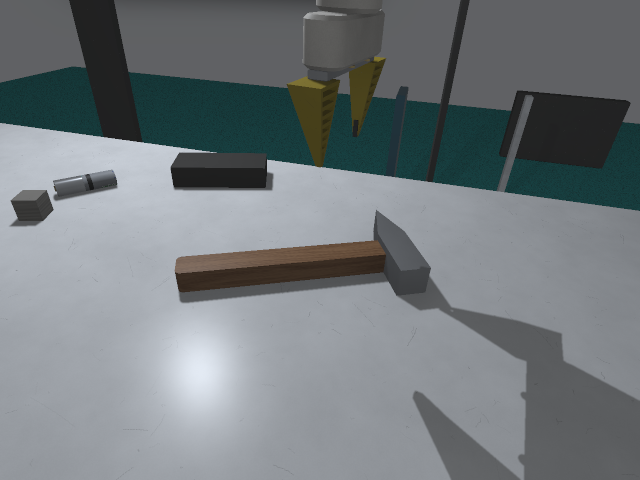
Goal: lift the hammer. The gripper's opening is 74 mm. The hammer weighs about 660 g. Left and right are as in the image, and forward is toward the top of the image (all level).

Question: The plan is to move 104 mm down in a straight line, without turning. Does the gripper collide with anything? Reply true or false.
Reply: false
